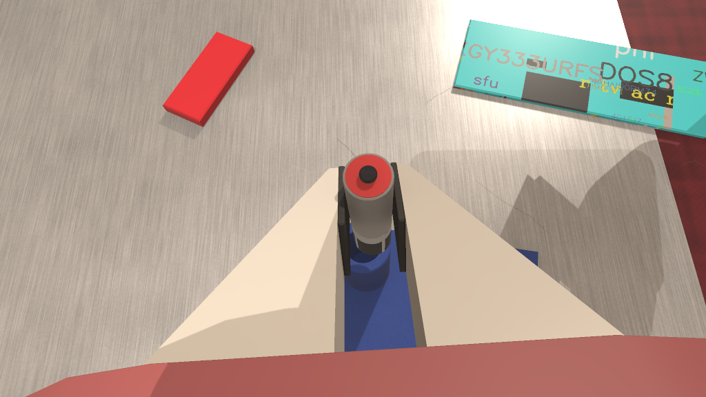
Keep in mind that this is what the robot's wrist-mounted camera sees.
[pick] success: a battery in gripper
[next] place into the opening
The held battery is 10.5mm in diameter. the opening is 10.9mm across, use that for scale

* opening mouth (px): (363, 245)
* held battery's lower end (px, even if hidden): (372, 237)
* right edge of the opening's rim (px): (380, 243)
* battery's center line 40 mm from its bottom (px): (368, 183)
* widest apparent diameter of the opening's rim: 36 px
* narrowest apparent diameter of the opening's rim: 34 px
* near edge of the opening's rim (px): (364, 262)
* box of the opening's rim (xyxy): [345, 228, 380, 263]
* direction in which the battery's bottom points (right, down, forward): [0.05, 0.36, 0.93]
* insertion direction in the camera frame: [0.05, 0.37, 0.93]
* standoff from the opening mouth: 8.4 mm
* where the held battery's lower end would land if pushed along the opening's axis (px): (373, 245)
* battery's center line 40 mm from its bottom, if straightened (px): (368, 181)
